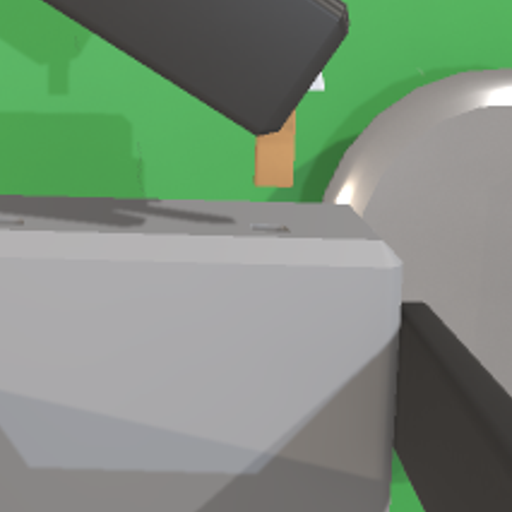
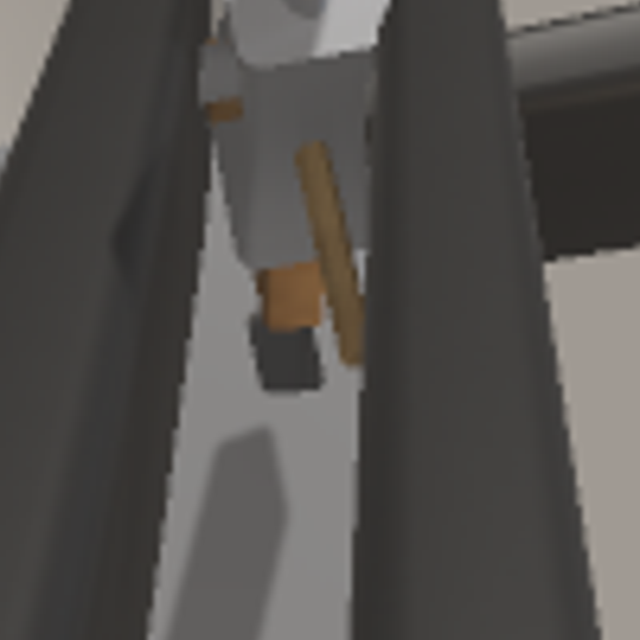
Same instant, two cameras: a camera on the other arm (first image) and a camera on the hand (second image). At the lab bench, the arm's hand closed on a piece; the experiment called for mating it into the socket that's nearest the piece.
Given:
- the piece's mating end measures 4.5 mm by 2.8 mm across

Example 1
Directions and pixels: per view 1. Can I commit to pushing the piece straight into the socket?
Yes. It's lined up and straight, so push it straight in.
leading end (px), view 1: (271, 184)
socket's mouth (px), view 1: (268, 227)
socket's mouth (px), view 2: (284, 347)
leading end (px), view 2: (285, 288)
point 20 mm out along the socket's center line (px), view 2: (290, 119)
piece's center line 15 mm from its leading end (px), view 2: (290, 112)
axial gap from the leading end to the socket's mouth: 5 mm
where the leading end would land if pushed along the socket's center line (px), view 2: (284, 344)
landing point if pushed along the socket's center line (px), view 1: (269, 227)
